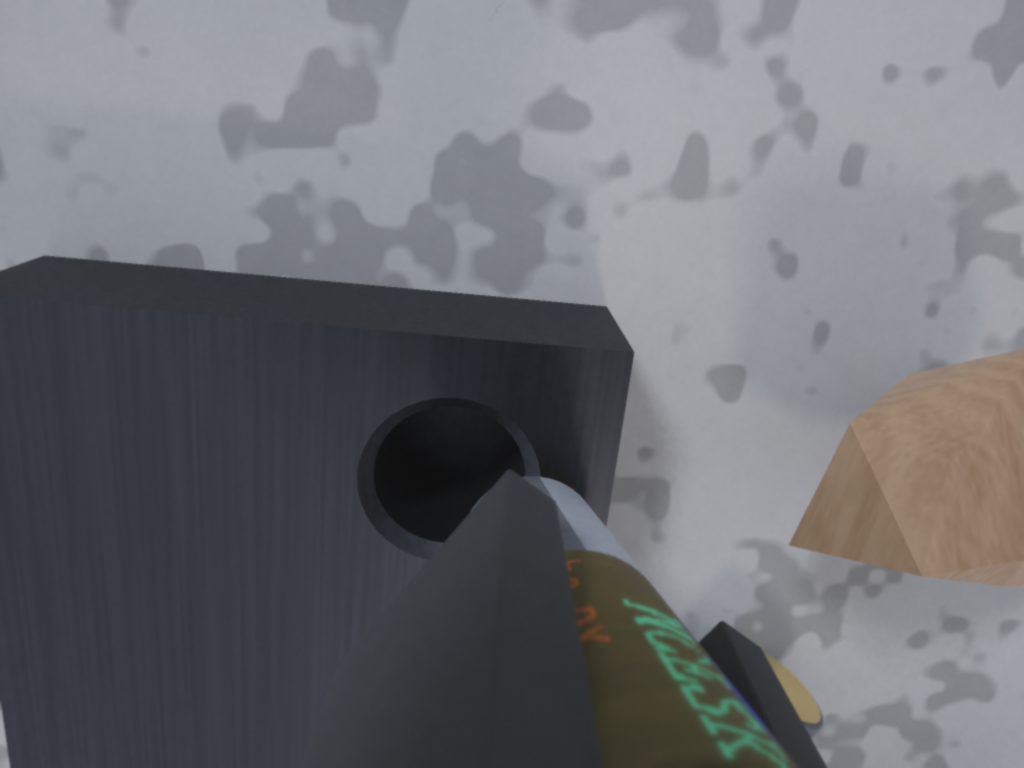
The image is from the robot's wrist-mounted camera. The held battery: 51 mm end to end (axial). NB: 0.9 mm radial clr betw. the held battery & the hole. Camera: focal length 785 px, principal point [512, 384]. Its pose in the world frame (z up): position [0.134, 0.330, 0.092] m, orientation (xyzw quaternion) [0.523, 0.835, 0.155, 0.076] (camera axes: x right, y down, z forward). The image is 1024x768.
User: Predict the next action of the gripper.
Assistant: Tilt the held battery's tail end 4° left and 14° away from the camera, pivoting on its tip. Move the held battery 8 mm left and 5 mm toward the camera. Then push it straight in.

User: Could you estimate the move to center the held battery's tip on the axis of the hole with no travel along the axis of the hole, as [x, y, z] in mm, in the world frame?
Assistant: [-0.9, -9.7, 0.0]

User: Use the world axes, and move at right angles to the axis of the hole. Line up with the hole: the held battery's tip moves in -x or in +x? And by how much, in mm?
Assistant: -x, 1 mm

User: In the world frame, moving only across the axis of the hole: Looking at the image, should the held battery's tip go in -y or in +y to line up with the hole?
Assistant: -y

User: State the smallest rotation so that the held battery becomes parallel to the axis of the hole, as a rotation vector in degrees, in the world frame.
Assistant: [-2, 14, 0]
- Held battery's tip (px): [530, 543]
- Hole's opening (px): [449, 483]
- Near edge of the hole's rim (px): [446, 411]
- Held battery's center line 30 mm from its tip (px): [592, 686]
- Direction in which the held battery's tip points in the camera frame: [-0.11, -0.11, 0.99]
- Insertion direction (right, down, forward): [-0.03, -0.34, 0.94]
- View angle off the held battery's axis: 19°
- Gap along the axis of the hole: 4 mm
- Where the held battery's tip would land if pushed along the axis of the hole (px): [527, 524]
